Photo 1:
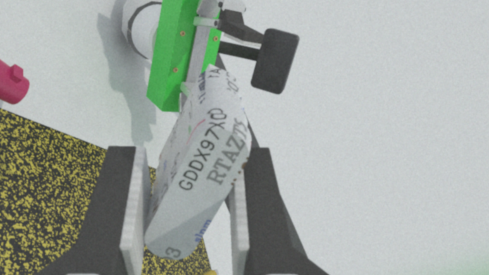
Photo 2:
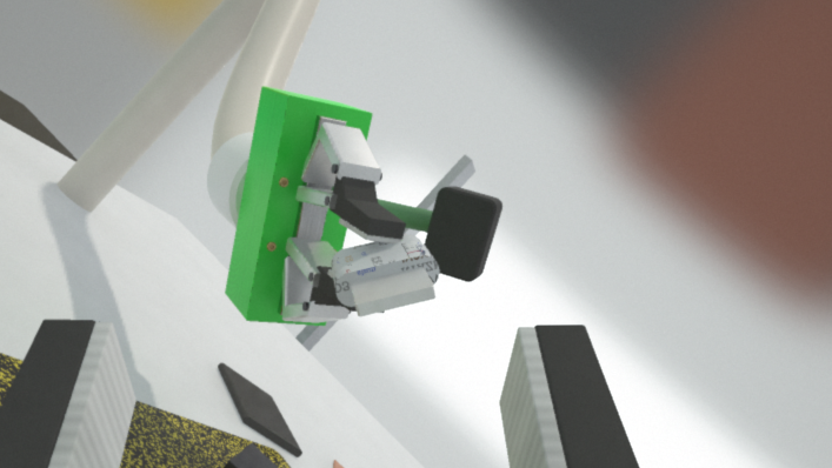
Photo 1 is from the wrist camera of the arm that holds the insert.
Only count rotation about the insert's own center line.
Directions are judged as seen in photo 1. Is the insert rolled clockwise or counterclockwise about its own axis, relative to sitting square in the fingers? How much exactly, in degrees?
25° clockwise
